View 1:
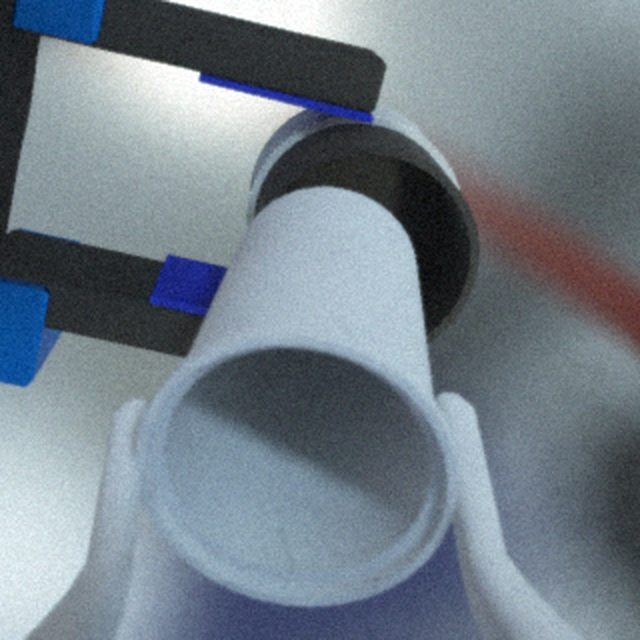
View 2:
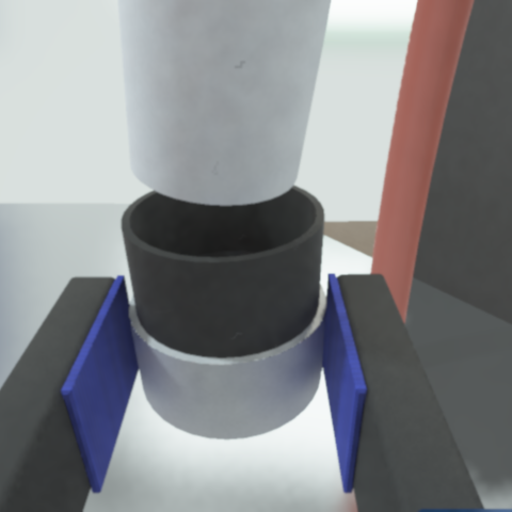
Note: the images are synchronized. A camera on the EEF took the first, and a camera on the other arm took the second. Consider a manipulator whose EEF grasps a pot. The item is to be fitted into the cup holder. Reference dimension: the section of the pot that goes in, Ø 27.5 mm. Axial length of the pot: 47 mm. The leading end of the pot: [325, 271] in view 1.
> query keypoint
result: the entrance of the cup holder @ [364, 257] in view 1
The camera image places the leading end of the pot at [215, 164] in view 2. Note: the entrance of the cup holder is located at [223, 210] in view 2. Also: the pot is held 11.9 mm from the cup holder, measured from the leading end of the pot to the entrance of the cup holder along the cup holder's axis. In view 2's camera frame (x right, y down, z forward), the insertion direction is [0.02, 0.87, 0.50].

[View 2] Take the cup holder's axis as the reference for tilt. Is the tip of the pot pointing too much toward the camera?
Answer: No
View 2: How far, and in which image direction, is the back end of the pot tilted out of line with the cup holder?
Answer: 6° to the right
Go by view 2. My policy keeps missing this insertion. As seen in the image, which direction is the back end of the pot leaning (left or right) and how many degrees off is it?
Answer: Right, 6 degrees
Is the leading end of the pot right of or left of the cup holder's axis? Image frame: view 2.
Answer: left
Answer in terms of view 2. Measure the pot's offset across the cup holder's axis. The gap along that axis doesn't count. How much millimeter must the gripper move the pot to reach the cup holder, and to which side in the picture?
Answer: 0.9 mm to the right
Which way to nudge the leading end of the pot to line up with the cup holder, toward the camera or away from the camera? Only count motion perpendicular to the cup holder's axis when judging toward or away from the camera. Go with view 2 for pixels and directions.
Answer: away
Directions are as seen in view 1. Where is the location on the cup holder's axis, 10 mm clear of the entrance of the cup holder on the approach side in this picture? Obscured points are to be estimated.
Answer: [370, 279]
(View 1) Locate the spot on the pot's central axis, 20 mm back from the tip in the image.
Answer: [315, 338]
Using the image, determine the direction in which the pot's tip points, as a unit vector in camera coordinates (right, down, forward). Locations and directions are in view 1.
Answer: [0.11, -0.32, 0.94]
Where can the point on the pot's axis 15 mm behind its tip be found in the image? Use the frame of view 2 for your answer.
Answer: [221, 70]
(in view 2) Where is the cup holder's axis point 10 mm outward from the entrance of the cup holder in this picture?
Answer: [220, 160]
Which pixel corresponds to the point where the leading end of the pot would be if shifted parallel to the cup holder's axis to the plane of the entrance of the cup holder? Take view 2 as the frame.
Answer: [219, 228]
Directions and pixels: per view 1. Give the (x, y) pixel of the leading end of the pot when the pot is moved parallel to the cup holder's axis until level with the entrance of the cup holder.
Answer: [322, 246]
